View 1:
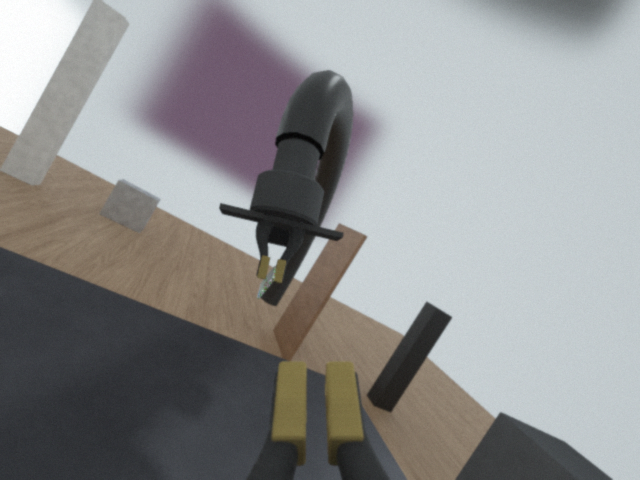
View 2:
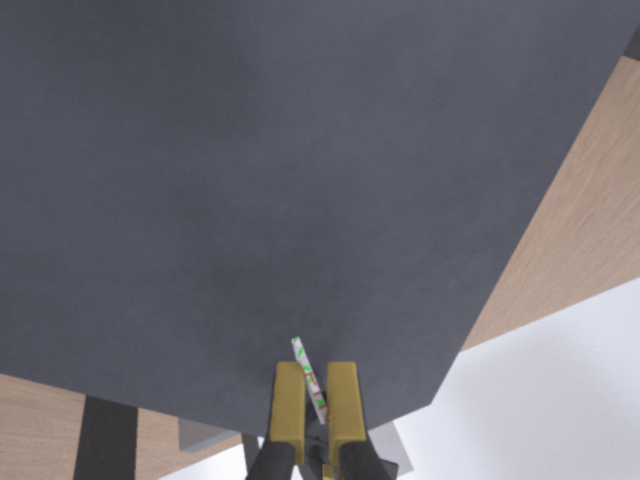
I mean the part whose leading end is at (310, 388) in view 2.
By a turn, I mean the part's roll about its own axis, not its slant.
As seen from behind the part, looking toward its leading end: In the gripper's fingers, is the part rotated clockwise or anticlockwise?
anticlockwise
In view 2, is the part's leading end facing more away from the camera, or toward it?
away
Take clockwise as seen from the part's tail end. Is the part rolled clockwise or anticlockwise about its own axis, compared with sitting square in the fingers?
anticlockwise
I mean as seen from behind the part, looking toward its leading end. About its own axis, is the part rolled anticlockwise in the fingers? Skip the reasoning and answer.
yes
